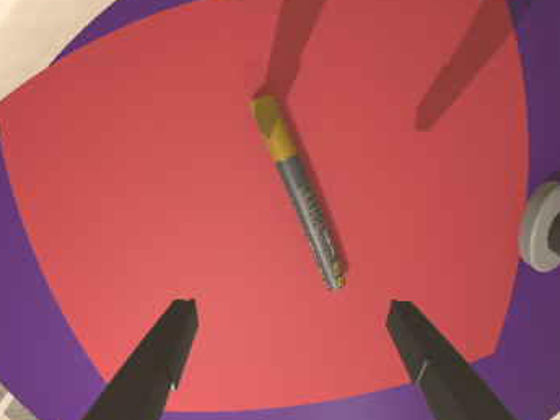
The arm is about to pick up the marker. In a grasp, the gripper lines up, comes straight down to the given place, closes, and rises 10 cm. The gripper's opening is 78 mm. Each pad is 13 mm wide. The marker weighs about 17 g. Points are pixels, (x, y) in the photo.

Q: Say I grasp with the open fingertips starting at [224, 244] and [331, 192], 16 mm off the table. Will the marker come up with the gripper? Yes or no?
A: No
